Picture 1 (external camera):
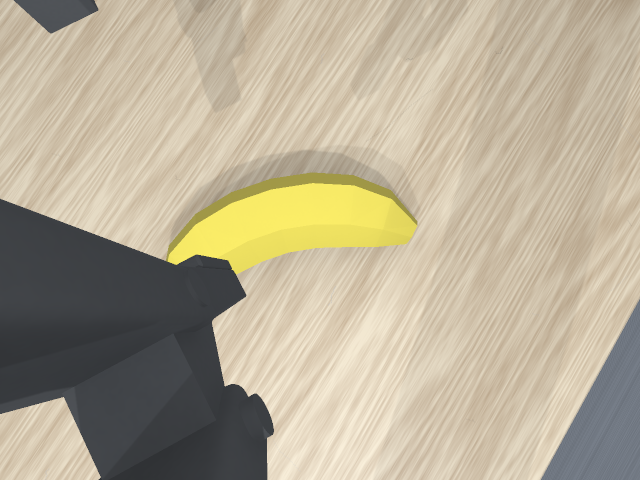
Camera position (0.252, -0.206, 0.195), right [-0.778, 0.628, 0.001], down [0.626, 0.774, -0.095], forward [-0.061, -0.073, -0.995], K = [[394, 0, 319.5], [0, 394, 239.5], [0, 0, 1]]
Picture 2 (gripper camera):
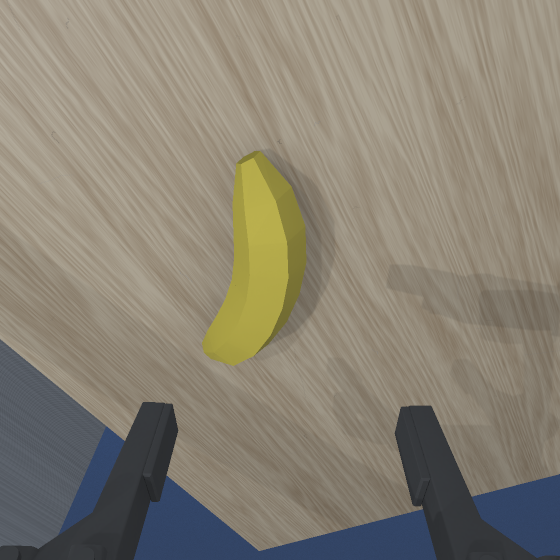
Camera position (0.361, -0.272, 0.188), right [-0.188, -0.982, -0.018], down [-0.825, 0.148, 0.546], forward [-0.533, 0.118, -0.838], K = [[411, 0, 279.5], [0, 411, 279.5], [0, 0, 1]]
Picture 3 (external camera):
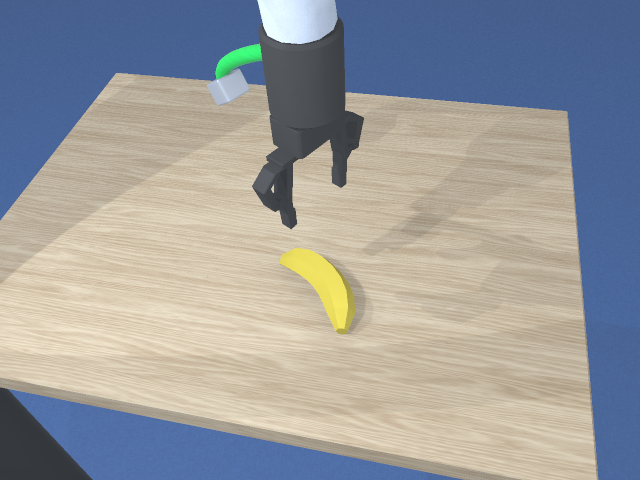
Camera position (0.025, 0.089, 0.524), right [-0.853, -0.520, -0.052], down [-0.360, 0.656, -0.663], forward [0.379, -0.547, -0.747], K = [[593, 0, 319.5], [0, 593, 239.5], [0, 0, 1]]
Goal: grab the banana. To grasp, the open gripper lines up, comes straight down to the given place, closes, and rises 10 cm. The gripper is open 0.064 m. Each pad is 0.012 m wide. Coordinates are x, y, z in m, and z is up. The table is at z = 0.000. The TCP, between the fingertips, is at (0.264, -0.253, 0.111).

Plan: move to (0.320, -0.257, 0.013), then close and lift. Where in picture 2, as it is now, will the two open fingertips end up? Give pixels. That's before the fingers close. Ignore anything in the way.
(193, 135) and (348, 135)

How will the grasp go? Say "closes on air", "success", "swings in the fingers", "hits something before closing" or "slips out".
closes on air

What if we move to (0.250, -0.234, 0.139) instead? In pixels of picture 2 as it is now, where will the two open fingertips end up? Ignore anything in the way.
(94, 552) and (344, 556)

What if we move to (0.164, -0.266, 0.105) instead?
(283, 553) and (432, 556)

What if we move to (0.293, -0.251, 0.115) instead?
(123, 356) and (386, 359)

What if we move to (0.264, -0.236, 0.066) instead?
(159, 327) and (325, 328)
